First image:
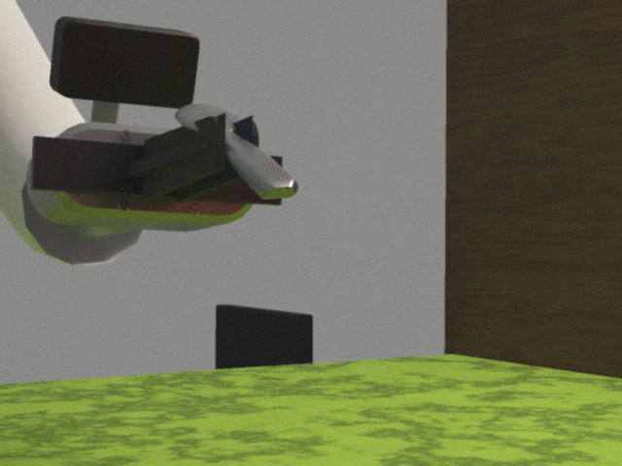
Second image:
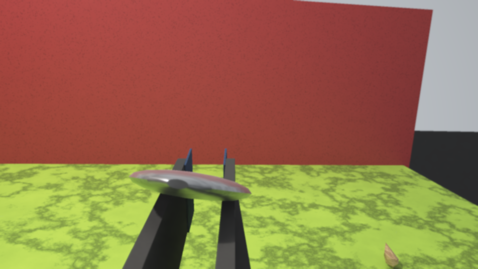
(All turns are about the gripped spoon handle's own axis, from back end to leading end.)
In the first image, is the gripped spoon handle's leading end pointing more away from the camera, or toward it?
Toward
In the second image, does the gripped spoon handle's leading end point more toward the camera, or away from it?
Away
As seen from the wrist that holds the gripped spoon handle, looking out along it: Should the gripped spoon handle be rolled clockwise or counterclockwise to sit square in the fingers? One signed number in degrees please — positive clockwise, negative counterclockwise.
-8
